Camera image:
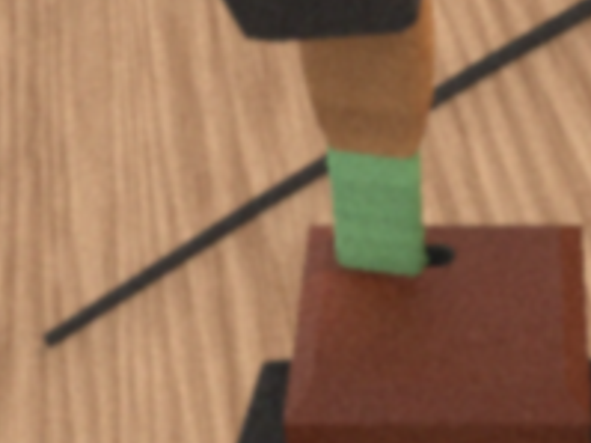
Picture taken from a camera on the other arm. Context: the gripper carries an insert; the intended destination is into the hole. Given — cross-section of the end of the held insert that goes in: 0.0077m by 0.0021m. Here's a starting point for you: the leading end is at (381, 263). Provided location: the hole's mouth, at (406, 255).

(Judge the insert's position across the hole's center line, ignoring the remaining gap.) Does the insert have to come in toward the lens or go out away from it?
out
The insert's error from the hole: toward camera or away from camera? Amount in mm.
Toward camera, 1.8 mm.
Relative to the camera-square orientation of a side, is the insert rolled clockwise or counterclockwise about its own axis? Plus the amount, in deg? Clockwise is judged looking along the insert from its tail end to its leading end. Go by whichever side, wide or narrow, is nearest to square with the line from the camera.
20 deg clockwise
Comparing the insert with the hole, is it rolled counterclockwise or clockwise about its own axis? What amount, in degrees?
14 deg clockwise
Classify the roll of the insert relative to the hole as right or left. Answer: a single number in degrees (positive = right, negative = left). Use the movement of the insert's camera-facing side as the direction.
-14
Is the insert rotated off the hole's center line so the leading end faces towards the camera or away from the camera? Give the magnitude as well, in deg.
10 deg towards
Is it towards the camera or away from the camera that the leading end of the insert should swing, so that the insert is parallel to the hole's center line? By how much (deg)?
10 deg away
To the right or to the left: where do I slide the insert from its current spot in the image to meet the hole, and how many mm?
To the right, 2.1 mm
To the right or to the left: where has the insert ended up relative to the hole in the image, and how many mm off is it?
To the left, 2.1 mm
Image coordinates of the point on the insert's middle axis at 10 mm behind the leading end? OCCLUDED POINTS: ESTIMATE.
(374, 161)
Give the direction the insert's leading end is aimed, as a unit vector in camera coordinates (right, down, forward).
[0.01, 0.80, 0.60]
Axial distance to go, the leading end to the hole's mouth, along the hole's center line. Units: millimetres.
1.0 mm
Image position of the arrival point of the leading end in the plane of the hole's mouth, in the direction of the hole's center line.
(382, 272)
